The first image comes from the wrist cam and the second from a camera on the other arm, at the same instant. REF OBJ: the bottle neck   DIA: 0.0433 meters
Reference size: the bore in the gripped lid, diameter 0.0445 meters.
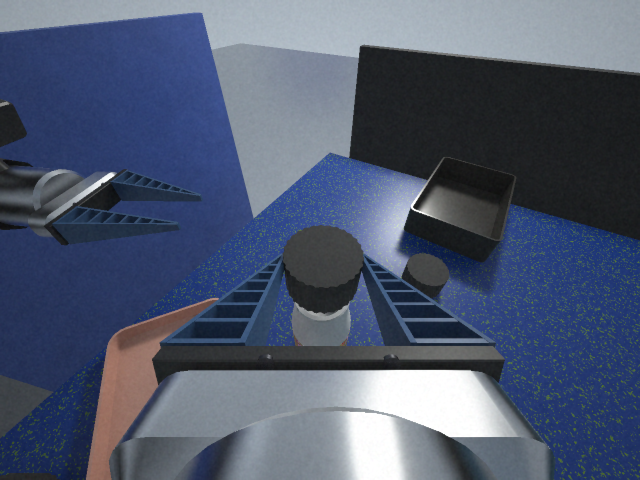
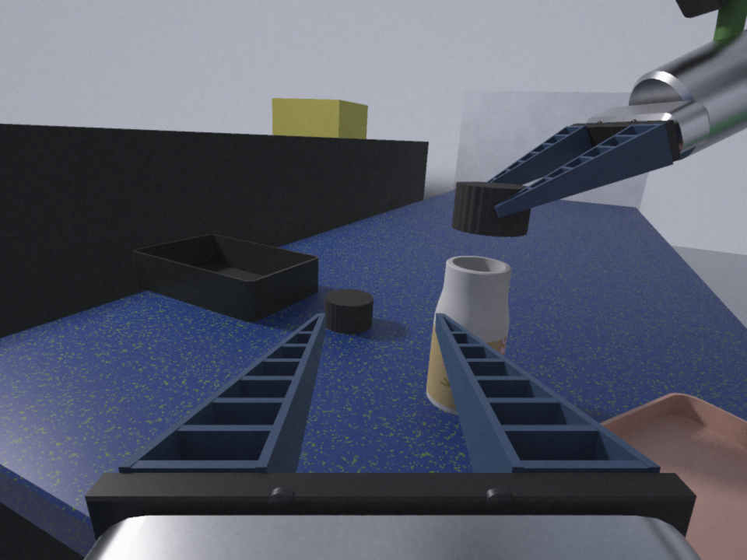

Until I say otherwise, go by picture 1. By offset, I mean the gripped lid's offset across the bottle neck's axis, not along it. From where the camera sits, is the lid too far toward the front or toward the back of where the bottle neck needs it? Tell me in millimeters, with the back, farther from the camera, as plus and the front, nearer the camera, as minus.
-3.4 mm

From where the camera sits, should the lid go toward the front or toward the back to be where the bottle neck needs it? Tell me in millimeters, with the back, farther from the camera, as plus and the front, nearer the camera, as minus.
+3.4 mm

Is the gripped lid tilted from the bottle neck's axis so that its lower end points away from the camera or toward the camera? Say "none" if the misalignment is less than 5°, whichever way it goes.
none

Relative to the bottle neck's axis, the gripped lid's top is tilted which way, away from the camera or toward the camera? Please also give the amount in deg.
0°

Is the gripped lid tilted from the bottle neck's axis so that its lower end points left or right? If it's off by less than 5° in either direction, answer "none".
none

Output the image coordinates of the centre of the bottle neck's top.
(321, 294)

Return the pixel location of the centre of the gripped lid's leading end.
(321, 280)

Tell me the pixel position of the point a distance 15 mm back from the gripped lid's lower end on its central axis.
(322, 266)

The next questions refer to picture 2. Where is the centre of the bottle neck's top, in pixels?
(478, 264)

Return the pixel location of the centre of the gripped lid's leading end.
(488, 229)

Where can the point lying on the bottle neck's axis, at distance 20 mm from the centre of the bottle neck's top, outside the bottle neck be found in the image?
(482, 235)

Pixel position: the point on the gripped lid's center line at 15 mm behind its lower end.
(491, 206)

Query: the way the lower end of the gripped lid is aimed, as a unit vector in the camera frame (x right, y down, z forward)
[-0.05, 0.95, 0.30]

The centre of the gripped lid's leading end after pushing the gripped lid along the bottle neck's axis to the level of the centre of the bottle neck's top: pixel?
(483, 264)

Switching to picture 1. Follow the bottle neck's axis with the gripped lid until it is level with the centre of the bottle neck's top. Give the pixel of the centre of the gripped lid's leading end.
(321, 298)
